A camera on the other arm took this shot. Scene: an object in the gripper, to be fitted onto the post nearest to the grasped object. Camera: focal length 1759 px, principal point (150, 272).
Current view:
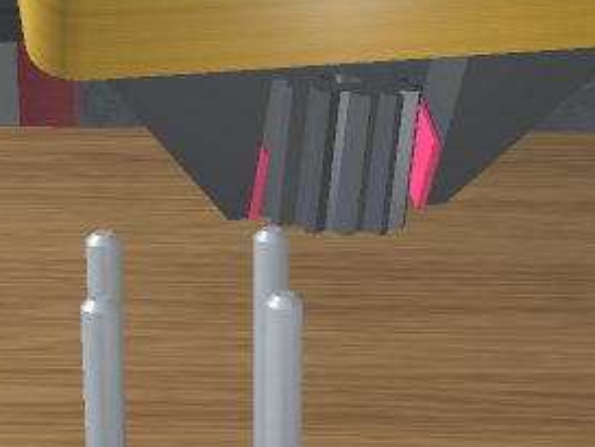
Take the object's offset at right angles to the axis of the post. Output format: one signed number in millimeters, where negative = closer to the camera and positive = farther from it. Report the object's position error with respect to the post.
1.9
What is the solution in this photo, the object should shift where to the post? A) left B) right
A
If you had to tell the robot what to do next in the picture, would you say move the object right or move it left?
I'd say move it left.
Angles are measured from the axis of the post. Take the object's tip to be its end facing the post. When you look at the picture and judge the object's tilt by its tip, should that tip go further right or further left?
The tip should go further right.
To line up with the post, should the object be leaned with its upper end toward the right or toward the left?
Its upper end should be leaned toward the left.
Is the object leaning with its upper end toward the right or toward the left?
Its upper end is leaning toward the right.
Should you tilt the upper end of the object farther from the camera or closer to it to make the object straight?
closer
